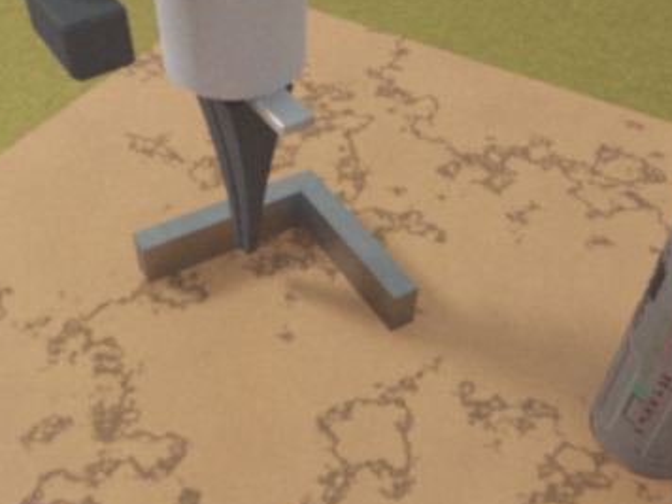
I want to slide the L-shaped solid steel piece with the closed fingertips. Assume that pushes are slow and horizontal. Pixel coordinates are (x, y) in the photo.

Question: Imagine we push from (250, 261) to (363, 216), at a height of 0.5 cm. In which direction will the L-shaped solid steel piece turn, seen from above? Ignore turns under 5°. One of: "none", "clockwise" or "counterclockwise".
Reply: none
